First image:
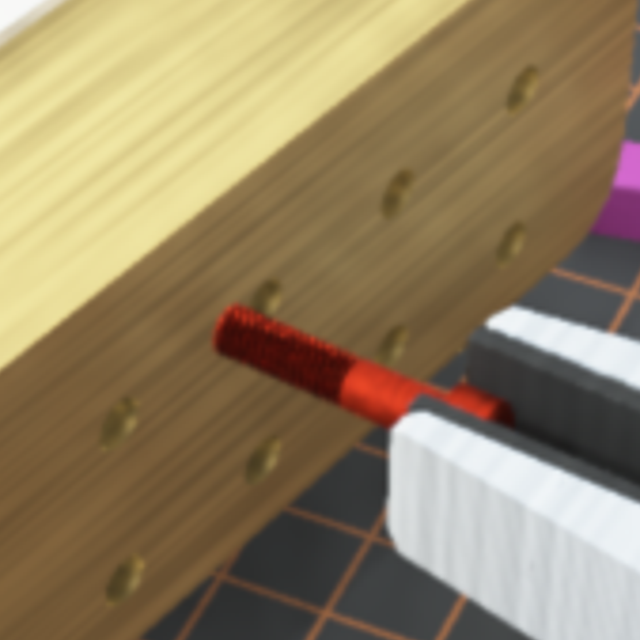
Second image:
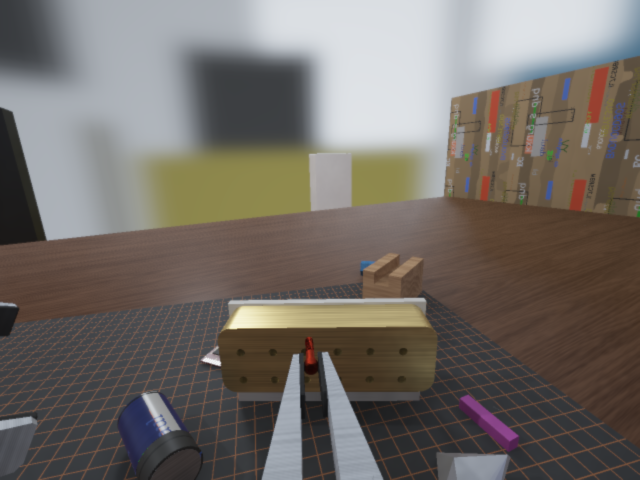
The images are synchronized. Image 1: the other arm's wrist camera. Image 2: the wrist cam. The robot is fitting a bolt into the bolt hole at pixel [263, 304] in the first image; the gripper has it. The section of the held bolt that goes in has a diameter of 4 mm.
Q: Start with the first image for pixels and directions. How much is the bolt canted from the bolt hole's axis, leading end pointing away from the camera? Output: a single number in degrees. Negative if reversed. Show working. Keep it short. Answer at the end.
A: If it were straight, the bolt would be seen about 62° from end-on
It's seen about 66° from end-on
Its rear end leans 66 - 62 = 4° farther from the camera, so its leading end points closer to the camera
So: -4
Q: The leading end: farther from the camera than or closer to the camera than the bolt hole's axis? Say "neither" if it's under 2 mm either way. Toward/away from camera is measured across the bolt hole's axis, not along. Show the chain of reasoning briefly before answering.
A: The first image: leading end at (226, 327), bolt hole at (263, 304)
The second image: leading end at (308, 340), bolt hole at (337, 352)
Let g be the gap along the axis, d the offset away from the first image's camera, and s the offset downward in the first image
s ≈ 2.8 mm
In the first image it looks -1.5 mm out along the axis: 0.89 g + 0.46 d = -1.5
In the second image it looks -13.6 mm across the axis (right is positive): 0.62 d - 0.79 s = -13.6
Solving: g = 7.8 mm, d = -18.4 mm
So: closer
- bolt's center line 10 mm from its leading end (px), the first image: (347, 381)
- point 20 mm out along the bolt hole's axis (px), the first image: (476, 421)
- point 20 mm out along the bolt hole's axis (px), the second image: (339, 378)
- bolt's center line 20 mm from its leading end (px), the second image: (311, 366)
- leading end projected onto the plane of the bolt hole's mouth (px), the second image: (309, 331)
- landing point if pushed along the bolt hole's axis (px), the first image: (142, 280)
